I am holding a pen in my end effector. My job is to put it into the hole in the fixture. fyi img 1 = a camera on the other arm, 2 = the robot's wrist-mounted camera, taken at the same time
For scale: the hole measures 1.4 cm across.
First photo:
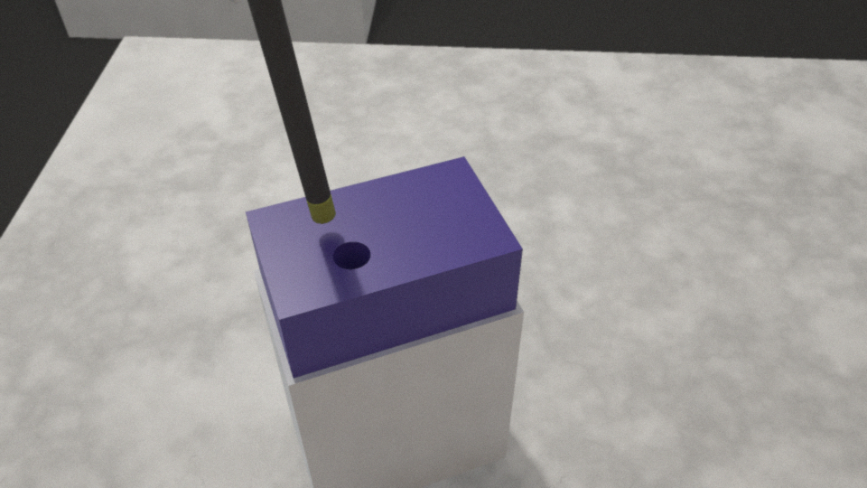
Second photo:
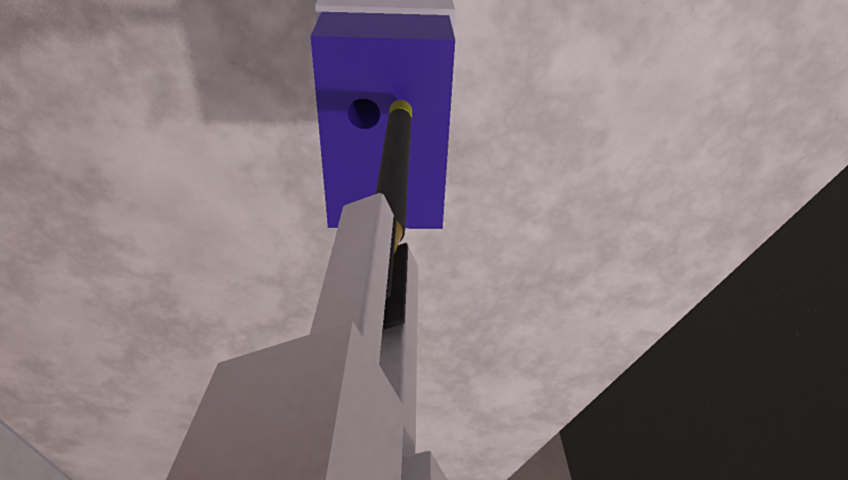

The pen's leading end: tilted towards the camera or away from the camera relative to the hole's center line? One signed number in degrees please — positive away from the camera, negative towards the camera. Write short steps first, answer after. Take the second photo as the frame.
Leading end at (400, 110)
50 mm back along its center line: (395, 159)
If it were straight, that would be at (400, 171)
The difference has a component of 11.5 px towards the camera
At about 2.65 px/mm, that's 11.5 / 2.65 = 4.3 mm
Its rear end leans asin(4.3 / 50) = 5° that way, so its leading end points away from the camera
Answer: 5
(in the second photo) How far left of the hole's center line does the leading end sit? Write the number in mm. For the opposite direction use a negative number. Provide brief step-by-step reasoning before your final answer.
Leading end at (400, 110), hole at (363, 114)
Gap along the axis ≈ 7.6 mm
Pushed straight in, it lands at (400, 102)
Its miss has a component of 36.0 px right
Scale that way ≈ 2.38 px/mm
Offset = 36.0 / 2.38 = 15.1 mm
Answer: -15.1
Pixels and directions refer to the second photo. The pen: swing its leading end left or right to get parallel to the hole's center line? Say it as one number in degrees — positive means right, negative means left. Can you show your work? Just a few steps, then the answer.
Leading end at (400, 110)
50 mm back along its center line: (395, 159)
If it were straight, that would be at (400, 171)
The difference has a component of 6.1 px left
At about 3.01 px/mm, that's 6.1 / 3.01 = 2.0 mm
Its rear end leans asin(2.0 / 50) = 2° that way, so its leading end points right
Answer: -2
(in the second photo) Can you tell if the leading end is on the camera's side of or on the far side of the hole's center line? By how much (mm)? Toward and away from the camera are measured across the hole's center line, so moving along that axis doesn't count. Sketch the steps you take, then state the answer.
The second photo: leading end at (400, 110), hole at (363, 114)
The first photo: leading end at (324, 216), hole at (351, 255)
Let g be the gap along the axis, d the offset away from the second photo's camera, and s the offset to the right in the second photo
s ≈ 15.1 mm
In the second photo it looks -4.0 mm out along the axis: 0.41 g + 0.91 d - 0.07 s = -4.0
In the first photo it looks 15.5 mm out along the axis: 0.68 g + 0.09 d + 0.73 s = 15.5
Solving: g = 7.5 mm, d = -6.6 mm
Answer: camera's side, 6.6 mm
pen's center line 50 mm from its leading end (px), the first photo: (295, 112)
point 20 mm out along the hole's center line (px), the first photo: (347, 216)
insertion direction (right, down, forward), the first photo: [0.00, 0.68, 0.73]
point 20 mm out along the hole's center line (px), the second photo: (361, 135)
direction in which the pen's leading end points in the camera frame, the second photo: [0.00, -0.53, 0.85]
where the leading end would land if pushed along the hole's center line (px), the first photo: (326, 230)
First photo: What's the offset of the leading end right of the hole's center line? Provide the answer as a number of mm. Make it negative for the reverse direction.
-8.2
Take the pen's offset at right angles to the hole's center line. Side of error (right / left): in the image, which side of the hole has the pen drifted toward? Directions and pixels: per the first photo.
Left
